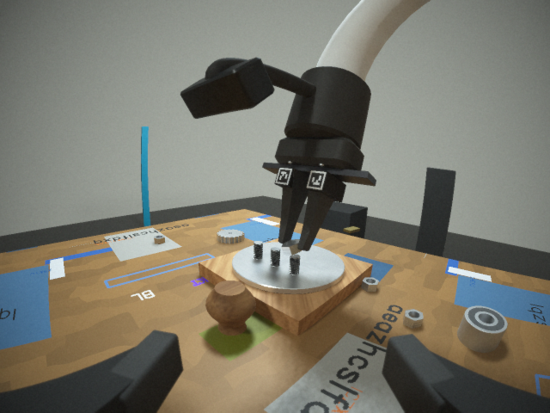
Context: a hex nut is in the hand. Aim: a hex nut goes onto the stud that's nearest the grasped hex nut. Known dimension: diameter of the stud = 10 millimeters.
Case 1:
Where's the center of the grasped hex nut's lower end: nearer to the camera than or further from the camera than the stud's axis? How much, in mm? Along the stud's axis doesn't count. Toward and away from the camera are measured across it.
Can't tell exactly from this view: somewhere between 7 mm nearer and 4 mm further. A closer look or another angle would help.
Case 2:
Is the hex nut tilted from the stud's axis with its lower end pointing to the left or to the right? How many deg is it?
right, 19°
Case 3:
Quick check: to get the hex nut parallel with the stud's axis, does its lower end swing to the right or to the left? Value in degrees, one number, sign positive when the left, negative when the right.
19
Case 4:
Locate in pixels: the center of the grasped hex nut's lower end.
(293, 251)
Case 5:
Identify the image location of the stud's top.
(295, 255)
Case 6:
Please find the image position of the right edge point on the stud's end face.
(300, 256)
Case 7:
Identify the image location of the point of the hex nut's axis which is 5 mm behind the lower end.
(291, 246)
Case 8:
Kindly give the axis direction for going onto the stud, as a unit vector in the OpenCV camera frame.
[-0.04, 0.98, 0.20]
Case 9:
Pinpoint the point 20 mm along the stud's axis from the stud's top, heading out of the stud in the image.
(296, 235)
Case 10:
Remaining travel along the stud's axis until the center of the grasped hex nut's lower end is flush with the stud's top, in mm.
5 mm
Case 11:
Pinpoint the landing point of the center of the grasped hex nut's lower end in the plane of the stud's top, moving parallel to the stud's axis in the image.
(293, 256)
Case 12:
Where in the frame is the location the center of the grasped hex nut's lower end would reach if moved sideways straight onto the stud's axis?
(295, 250)
